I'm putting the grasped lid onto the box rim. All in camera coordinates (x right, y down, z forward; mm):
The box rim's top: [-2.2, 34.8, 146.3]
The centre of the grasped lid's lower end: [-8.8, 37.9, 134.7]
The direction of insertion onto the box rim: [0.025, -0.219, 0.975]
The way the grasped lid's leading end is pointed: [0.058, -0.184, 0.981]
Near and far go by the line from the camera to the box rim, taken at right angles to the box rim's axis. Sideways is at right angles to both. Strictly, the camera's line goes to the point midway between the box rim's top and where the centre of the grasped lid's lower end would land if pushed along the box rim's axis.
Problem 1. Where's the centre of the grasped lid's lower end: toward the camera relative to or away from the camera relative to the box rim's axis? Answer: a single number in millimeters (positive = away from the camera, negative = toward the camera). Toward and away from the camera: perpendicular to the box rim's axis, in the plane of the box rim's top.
1.3
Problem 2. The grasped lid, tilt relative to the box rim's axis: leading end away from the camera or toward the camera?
away
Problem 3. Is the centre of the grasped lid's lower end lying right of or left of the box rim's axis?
left
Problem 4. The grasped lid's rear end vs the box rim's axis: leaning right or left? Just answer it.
left
